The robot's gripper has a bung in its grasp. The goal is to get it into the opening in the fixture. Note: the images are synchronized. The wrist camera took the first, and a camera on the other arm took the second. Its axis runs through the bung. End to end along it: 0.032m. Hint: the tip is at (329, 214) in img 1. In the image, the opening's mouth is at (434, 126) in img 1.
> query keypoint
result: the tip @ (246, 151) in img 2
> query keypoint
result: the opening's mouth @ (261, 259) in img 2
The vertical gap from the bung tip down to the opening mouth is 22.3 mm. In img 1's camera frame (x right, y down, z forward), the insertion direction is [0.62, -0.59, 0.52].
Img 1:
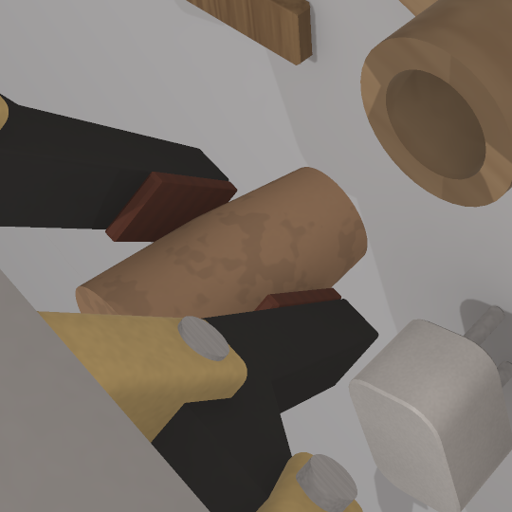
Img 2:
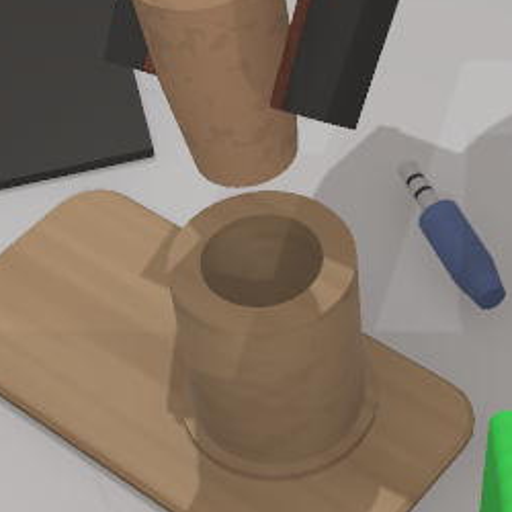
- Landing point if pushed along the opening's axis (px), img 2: (261, 259)
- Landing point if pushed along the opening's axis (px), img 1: (434, 126)
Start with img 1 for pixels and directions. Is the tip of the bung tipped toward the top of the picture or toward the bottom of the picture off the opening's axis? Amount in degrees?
Down, 4.7 degrees
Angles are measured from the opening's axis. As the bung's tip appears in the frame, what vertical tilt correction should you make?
Tip tilted up
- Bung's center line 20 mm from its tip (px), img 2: (219, 35)
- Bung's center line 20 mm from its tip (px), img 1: (207, 299)
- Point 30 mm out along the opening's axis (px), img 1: (289, 248)
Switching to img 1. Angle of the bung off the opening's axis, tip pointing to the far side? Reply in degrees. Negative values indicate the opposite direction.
-1.9
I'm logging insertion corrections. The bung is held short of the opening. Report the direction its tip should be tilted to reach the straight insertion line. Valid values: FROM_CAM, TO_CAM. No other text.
FROM_CAM
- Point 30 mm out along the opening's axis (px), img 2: (241, 109)
